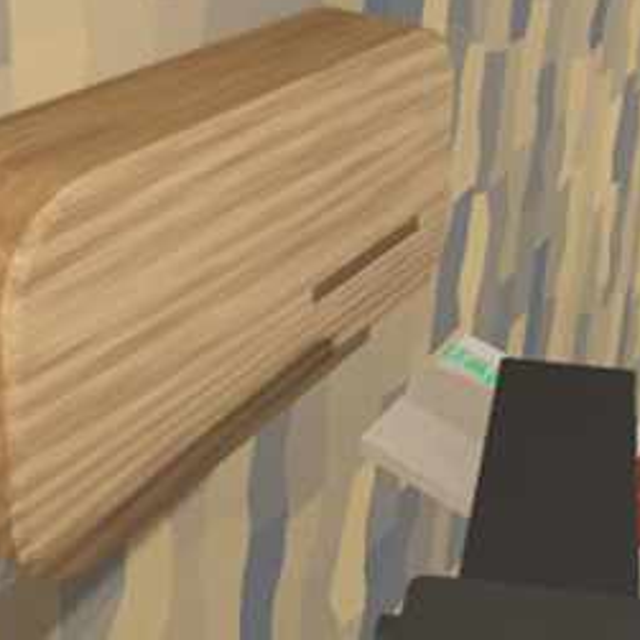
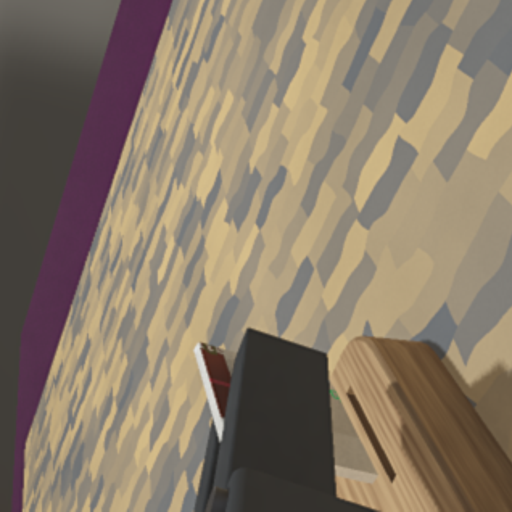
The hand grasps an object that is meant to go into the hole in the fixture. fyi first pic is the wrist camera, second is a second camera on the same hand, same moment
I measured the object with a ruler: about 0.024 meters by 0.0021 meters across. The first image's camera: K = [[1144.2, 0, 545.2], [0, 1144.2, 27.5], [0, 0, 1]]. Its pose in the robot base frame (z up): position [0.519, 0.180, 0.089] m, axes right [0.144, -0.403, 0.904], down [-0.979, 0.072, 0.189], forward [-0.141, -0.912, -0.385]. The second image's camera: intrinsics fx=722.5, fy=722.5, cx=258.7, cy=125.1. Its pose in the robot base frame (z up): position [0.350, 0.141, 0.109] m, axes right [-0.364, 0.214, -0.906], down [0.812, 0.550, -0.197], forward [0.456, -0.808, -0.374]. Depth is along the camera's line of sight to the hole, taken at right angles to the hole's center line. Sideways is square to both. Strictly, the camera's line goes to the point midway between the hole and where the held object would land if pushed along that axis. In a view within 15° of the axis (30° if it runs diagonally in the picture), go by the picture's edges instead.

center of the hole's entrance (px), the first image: [369, 256]
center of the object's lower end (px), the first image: [414, 387]
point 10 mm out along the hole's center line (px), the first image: [436, 277]
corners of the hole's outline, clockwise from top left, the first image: [312, 288], [418, 212], [418, 229], [311, 307]
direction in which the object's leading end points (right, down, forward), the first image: [-0.87, -0.38, 0.31]
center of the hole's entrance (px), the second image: [369, 431]
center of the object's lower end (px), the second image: [350, 428]
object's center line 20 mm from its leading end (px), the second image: [265, 406]
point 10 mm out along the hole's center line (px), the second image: [329, 429]
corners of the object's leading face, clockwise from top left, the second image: [331, 380], [379, 475], [373, 484], [325, 388]
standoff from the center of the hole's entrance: 13 mm
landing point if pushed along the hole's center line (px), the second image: [405, 431]
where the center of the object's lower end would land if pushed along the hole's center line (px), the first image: [325, 355]

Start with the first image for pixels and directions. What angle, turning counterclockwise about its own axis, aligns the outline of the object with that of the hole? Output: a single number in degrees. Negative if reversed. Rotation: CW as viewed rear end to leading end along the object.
-1

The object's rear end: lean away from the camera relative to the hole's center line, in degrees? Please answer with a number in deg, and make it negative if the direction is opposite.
7

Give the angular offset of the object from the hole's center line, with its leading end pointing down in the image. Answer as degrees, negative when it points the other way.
-9

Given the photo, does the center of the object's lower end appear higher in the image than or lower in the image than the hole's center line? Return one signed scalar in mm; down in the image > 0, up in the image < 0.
13

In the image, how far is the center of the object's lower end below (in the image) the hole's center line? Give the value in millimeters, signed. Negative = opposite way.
13

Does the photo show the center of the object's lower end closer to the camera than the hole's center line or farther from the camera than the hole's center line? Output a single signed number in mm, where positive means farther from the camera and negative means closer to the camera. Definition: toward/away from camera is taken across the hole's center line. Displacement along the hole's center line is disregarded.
-2

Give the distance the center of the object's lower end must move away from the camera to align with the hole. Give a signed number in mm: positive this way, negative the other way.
2
